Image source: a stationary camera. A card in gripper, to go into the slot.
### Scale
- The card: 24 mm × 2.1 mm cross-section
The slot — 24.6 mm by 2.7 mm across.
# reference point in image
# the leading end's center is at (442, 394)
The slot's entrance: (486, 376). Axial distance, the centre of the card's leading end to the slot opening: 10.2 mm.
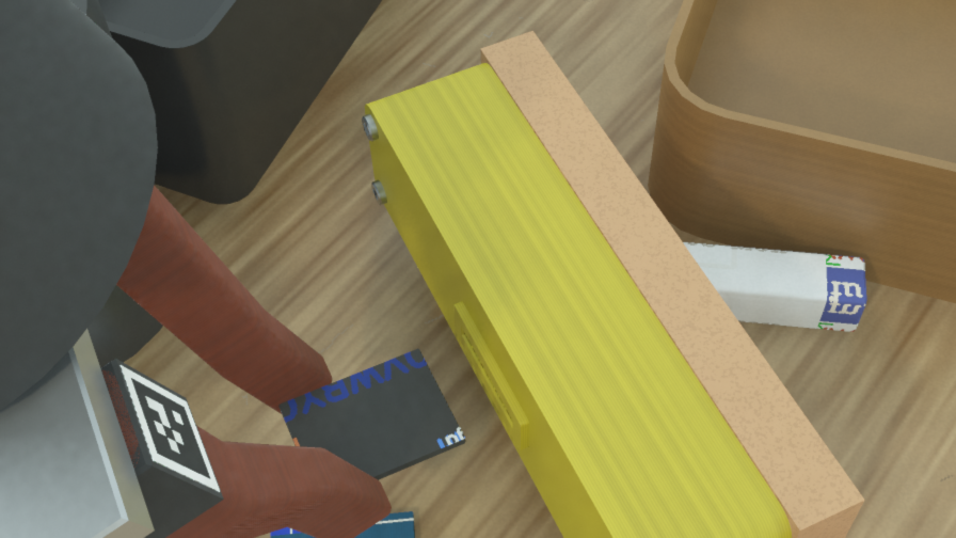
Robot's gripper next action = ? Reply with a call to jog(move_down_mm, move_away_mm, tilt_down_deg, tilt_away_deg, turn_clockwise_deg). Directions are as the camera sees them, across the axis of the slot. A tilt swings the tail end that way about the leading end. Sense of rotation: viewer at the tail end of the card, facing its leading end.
jog(0.0, 0.0, 0, 0, 0)

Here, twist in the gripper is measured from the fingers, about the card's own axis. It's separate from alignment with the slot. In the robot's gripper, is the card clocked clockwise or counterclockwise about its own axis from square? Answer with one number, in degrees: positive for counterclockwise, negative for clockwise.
0
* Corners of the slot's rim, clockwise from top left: (461, 328), (511, 419), (511, 425), (462, 335)
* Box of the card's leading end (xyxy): [419, 348, 466, 442]
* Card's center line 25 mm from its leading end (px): (330, 440)
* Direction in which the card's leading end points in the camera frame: [0.91, -0.35, 0.23]
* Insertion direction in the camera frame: [0.91, -0.35, 0.23]
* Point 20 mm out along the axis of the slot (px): (399, 412)
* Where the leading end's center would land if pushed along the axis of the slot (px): (486, 376)
